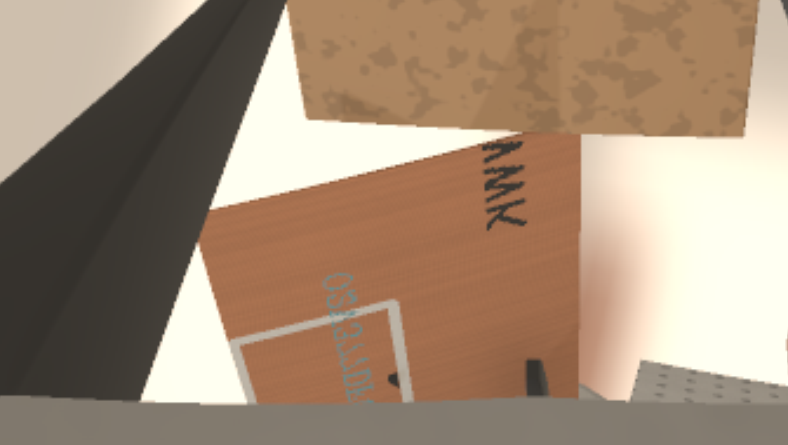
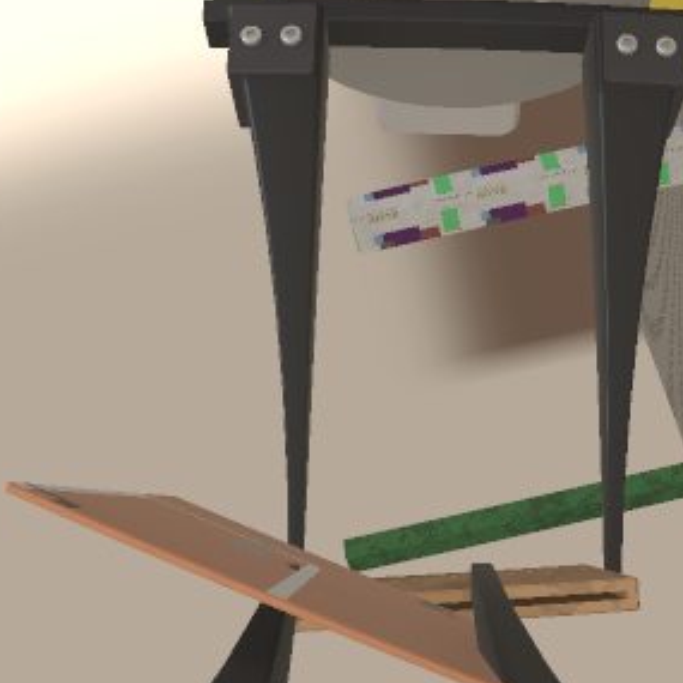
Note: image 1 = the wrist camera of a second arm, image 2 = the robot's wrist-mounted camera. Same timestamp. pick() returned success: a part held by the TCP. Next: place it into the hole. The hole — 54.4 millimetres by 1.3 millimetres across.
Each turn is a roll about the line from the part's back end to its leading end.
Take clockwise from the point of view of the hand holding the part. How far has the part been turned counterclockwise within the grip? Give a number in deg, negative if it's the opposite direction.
-23
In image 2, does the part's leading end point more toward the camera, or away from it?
away
